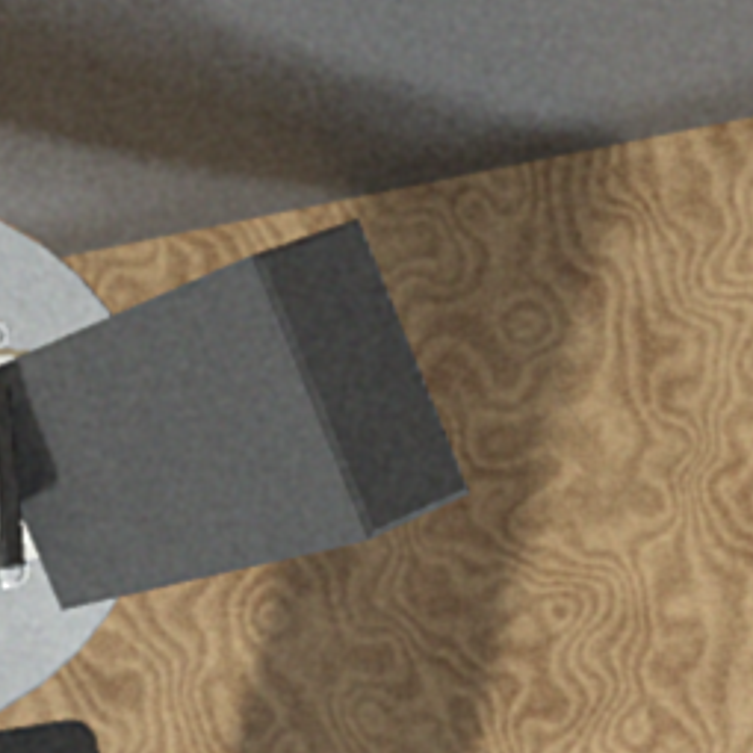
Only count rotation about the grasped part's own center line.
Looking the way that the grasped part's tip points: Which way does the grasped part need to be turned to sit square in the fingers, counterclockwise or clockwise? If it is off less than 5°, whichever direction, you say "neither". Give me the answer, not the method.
counterclockwise
